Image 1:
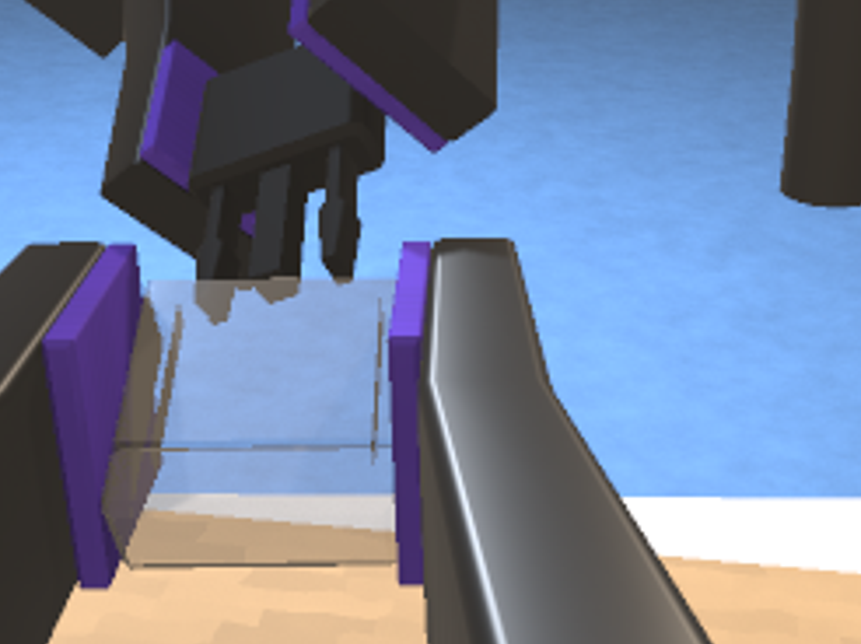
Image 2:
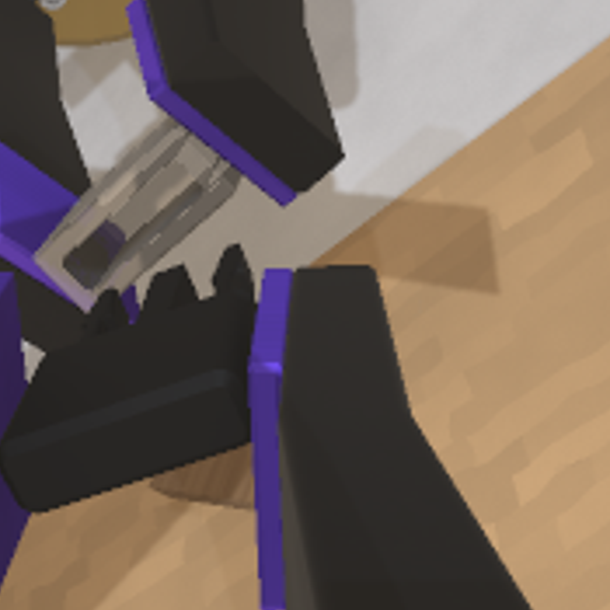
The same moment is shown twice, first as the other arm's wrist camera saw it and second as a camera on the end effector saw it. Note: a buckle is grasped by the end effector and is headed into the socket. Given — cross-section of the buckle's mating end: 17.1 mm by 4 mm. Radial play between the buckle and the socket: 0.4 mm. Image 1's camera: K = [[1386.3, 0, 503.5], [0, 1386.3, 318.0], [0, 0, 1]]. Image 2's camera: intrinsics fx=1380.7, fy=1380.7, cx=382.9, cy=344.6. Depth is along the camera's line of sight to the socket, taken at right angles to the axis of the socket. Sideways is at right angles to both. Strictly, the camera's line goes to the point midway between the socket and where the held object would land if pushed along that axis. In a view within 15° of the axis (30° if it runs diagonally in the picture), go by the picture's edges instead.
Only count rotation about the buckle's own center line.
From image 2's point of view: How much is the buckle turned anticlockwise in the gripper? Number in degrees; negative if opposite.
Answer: 19
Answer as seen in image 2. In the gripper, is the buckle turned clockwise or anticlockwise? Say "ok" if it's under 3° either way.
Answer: Anticlockwise
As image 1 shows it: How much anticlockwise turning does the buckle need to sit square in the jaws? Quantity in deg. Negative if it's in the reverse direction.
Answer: 19
